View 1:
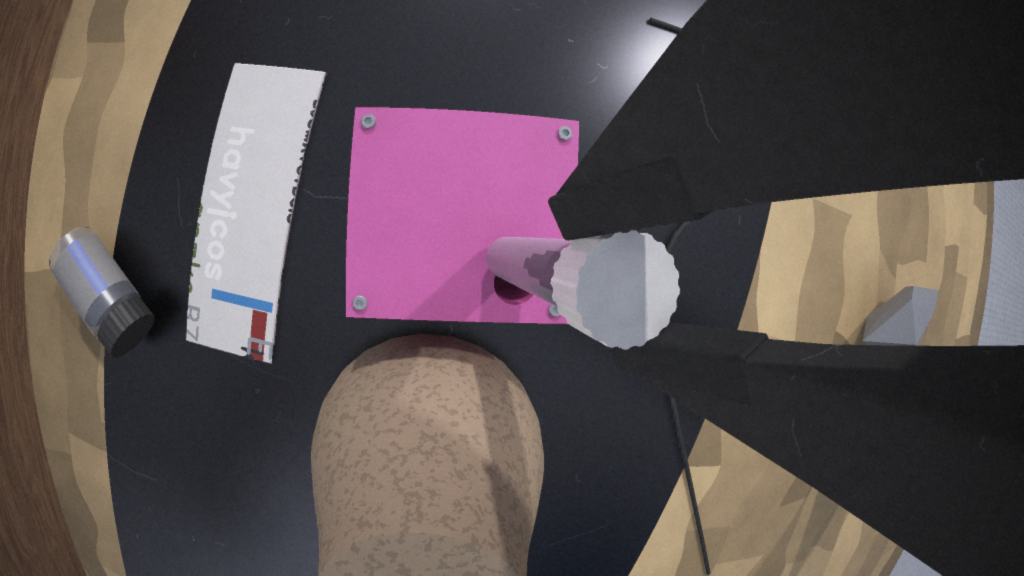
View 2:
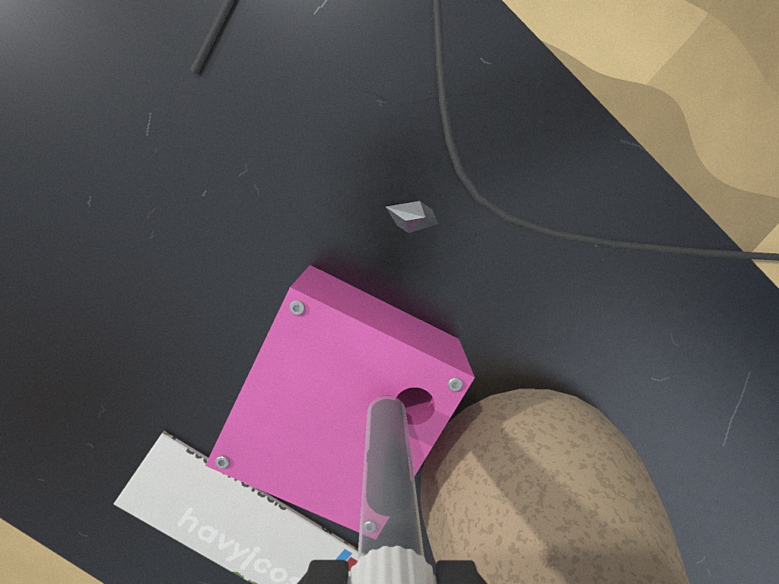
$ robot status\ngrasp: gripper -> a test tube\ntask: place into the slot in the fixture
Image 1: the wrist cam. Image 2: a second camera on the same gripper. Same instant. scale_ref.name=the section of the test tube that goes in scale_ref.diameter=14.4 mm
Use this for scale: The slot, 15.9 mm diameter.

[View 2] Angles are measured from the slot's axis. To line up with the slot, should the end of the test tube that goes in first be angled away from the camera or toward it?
toward
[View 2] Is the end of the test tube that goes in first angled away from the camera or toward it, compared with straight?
away
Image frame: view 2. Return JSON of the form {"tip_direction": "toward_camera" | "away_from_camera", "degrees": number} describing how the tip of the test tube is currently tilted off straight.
{"tip_direction": "away_from_camera", "degrees": 4}
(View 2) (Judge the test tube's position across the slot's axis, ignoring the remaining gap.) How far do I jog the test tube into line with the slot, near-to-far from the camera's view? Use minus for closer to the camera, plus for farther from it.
+1 mm
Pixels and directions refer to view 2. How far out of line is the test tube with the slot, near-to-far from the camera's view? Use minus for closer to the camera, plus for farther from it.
-1 mm
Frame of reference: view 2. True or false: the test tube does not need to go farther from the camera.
False
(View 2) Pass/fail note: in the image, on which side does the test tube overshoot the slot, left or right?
Left
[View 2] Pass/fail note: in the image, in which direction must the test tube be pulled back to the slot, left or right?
Right
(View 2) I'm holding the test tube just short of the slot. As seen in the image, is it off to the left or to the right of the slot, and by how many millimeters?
To the left, 11 mm
